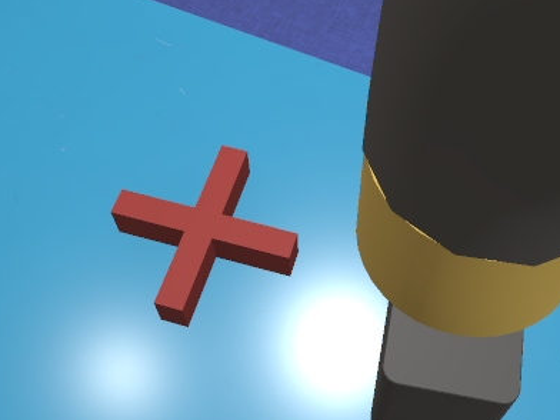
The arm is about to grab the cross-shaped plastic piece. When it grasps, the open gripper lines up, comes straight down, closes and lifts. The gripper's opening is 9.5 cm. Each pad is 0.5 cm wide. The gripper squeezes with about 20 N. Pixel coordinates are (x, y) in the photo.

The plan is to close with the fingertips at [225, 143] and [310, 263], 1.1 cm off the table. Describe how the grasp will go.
It slips out as the fingers close.
